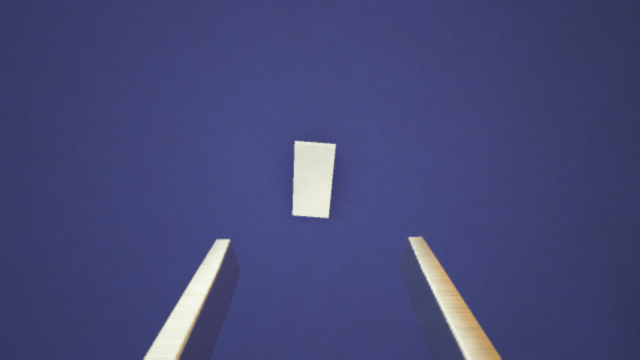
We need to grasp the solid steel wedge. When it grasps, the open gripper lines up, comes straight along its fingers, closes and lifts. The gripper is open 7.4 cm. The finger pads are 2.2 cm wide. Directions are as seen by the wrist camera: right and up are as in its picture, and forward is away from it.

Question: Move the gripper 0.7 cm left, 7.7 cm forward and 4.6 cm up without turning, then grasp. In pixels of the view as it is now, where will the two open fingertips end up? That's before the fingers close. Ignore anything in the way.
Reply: [261, 163] and [358, 162]

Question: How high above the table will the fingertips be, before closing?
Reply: 1.1 cm

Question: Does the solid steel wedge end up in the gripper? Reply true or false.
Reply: true

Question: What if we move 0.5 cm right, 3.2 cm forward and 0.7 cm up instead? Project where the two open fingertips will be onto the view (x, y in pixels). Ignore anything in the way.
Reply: [264, 226] and [393, 224]

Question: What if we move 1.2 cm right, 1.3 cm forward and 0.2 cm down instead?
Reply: [269, 252] and [418, 249]
